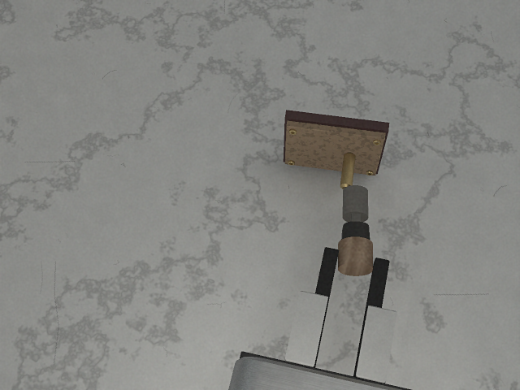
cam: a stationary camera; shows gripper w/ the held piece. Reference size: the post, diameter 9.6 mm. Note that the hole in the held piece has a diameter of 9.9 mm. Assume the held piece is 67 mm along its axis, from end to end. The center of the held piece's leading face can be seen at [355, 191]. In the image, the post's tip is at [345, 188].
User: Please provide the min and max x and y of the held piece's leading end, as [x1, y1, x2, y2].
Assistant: [342, 185, 368, 197]
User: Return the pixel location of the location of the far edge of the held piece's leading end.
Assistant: [354, 197]
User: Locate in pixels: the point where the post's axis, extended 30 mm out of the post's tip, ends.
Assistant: [341, 222]
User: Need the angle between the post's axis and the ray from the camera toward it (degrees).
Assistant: 62 deg
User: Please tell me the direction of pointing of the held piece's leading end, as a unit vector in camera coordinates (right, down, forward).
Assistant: [0.06, -0.88, 0.47]
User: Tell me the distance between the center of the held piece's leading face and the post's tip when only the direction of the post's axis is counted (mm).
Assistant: 1.1 mm
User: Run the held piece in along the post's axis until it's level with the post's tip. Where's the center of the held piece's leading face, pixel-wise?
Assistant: [355, 189]
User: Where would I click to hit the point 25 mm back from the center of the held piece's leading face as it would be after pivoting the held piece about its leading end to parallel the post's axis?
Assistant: [352, 219]
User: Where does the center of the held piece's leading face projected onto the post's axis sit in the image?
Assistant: [345, 189]
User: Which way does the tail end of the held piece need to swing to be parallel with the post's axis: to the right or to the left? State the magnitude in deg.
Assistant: left, 6 deg
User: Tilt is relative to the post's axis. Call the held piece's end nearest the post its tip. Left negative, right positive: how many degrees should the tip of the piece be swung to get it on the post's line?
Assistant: 6°
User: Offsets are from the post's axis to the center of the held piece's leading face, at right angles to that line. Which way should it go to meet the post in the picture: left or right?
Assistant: Left
